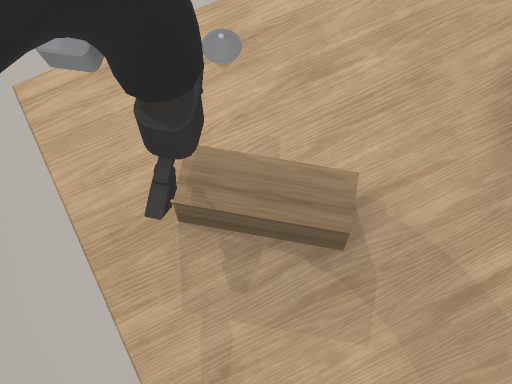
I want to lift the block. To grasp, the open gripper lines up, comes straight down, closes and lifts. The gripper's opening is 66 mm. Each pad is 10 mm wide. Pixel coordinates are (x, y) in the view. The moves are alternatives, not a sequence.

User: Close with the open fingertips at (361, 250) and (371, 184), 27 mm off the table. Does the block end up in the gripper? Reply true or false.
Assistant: false

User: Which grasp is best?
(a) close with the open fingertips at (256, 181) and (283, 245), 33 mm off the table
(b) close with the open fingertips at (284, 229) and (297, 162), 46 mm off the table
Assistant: (b)

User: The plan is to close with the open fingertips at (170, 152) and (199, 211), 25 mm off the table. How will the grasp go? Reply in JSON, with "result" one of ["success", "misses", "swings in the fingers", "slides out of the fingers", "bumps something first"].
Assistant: {"result": "bumps something first"}
